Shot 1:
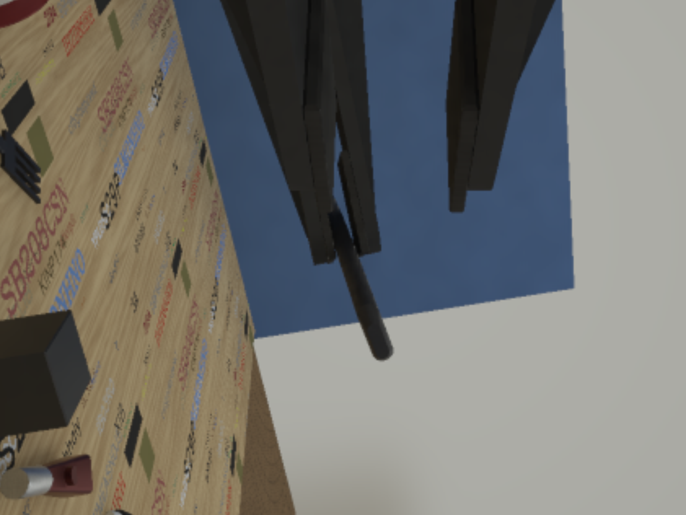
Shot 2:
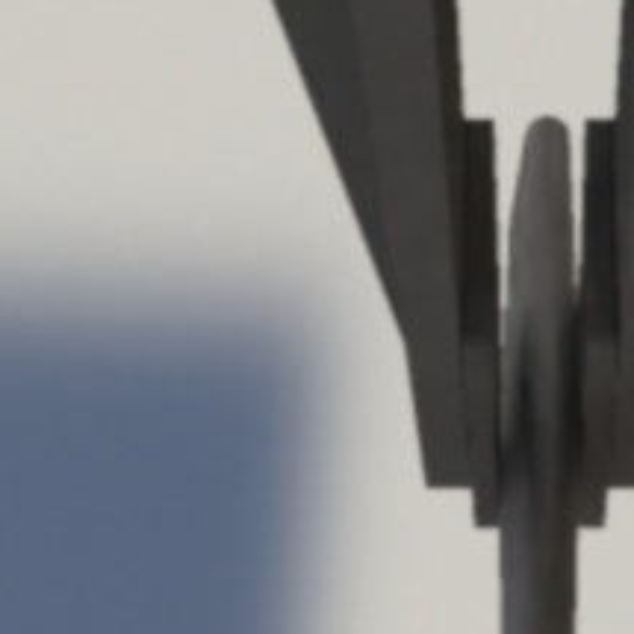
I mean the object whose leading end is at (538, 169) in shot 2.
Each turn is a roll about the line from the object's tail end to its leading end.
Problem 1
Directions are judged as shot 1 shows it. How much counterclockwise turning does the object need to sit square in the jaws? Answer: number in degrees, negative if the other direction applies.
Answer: -10
